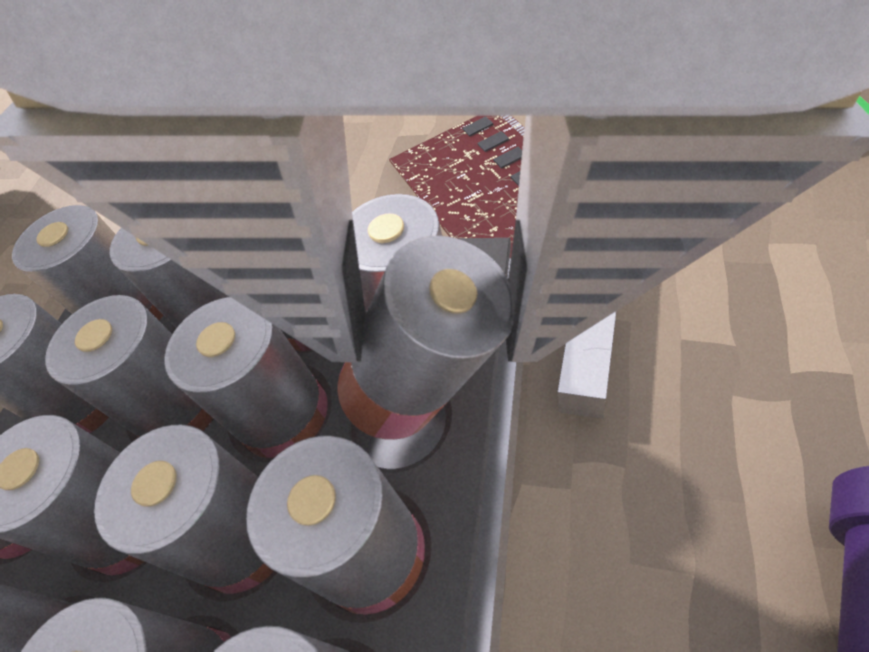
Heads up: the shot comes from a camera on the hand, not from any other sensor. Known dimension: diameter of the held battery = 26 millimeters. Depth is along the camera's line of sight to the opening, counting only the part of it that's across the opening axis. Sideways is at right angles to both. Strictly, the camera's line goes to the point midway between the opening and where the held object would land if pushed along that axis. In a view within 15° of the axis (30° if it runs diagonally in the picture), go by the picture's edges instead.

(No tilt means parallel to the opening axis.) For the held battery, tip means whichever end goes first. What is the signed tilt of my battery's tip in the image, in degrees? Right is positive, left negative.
-22°
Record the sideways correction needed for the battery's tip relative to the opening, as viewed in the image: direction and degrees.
Right, 22°
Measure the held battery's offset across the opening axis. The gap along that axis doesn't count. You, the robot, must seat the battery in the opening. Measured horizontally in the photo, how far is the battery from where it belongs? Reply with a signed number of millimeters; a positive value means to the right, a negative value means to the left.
+2 mm
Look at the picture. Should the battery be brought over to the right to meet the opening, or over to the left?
left
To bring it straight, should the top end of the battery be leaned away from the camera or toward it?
Lean it 20 degrees away from the camera.
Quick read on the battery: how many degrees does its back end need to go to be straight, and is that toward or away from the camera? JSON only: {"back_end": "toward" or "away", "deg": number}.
{"back_end": "away", "deg": 20}
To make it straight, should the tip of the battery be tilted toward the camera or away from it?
The tip should be tilted 20° toward the camera.
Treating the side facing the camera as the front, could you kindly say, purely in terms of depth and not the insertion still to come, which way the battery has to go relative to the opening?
Toward the front
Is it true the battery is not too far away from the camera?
No
